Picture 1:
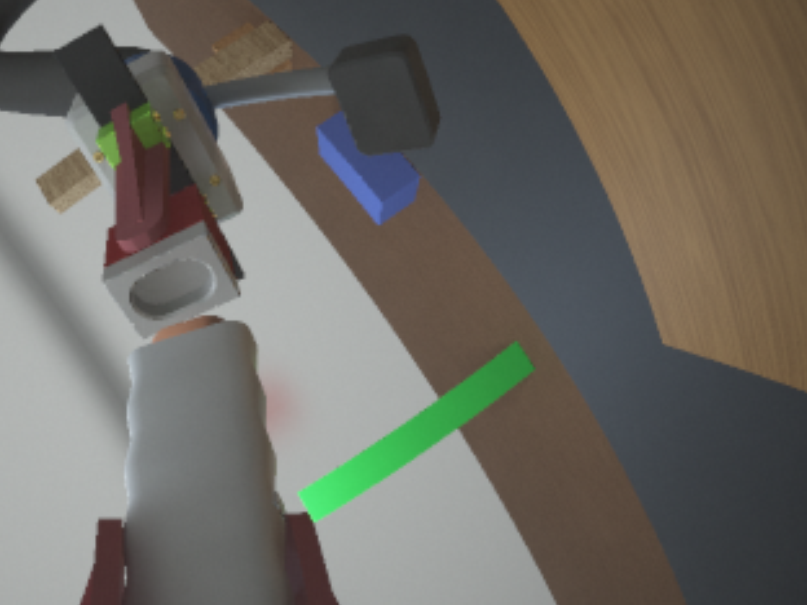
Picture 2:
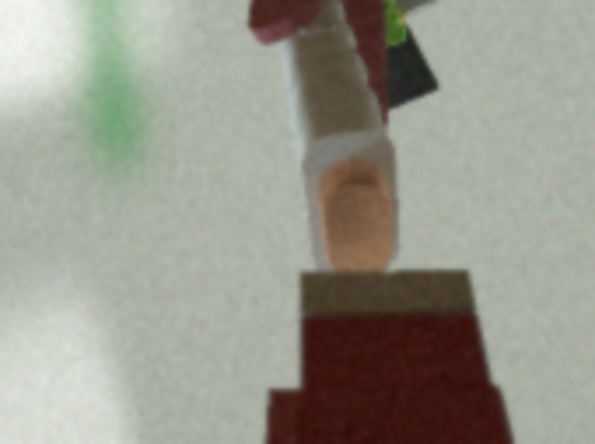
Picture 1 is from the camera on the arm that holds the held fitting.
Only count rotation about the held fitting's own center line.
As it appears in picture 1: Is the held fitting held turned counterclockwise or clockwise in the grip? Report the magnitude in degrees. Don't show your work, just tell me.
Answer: counterclockwise, 23°
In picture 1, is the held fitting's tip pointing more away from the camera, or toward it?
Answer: away
